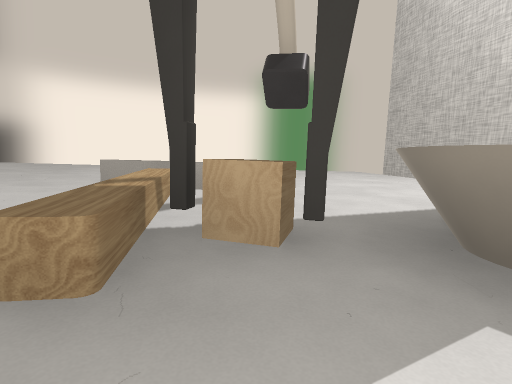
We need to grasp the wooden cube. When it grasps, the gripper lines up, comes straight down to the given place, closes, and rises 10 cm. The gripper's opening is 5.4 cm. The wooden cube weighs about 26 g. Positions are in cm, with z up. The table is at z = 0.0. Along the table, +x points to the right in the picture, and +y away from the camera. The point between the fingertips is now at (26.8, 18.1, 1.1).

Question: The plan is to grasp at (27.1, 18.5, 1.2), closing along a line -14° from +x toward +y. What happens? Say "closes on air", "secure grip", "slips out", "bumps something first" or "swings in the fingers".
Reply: secure grip
